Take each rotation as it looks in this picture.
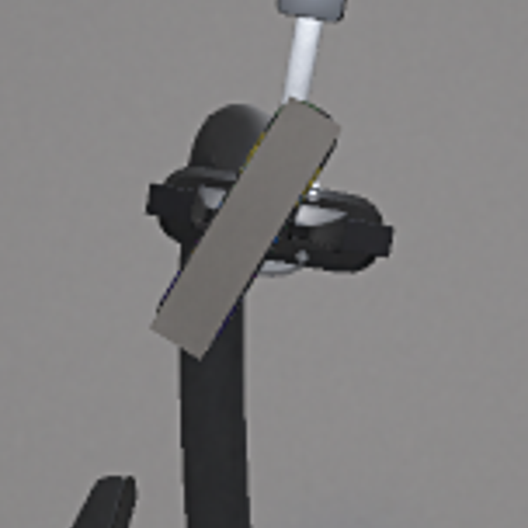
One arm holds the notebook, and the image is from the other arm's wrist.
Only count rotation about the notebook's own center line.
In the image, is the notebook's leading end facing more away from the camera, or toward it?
toward

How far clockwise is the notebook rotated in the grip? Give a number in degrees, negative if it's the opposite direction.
21

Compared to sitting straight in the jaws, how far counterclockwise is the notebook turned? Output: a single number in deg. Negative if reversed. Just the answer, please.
-21
